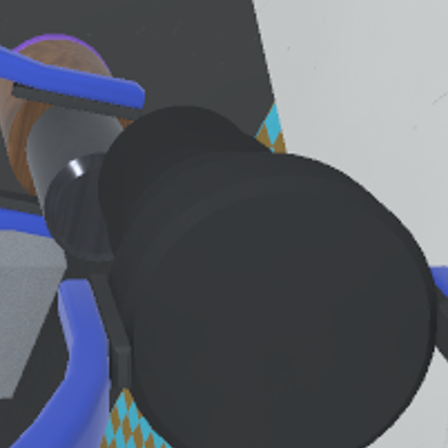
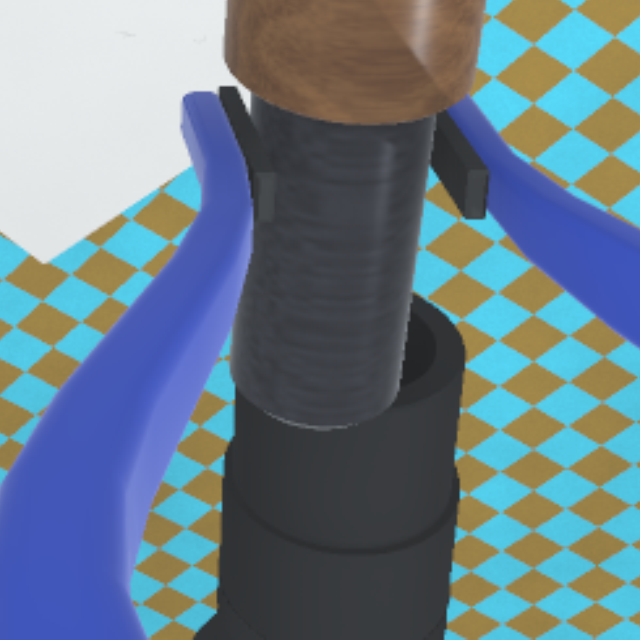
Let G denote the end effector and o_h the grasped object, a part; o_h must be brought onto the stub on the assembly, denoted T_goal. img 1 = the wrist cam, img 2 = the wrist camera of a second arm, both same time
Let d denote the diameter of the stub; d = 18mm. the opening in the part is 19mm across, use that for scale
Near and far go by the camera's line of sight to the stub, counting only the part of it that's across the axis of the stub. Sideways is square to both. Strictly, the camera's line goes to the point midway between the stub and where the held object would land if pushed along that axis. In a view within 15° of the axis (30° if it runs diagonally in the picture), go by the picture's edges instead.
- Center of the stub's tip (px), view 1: x=102, y=211
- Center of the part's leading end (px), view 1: x=179, y=185
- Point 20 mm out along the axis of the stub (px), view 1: x=119, y=252
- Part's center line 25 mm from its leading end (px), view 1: x=209, y=230
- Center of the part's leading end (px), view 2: x=350, y=339
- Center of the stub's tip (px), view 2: x=312, y=386
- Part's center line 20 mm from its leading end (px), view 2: x=340, y=476
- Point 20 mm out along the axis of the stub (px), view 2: x=296, y=528
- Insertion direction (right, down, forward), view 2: [0.00, -0.89, -0.46]
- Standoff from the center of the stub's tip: 1.9 mm
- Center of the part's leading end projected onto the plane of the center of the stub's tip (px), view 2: x=352, y=325
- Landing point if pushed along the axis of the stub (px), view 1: x=177, y=182
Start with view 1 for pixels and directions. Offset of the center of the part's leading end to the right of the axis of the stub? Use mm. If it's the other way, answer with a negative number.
12.4
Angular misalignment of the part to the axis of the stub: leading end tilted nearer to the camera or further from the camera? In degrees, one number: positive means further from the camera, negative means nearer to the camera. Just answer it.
2
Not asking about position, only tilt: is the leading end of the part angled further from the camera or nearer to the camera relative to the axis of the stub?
Further
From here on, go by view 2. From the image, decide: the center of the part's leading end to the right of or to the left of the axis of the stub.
Right
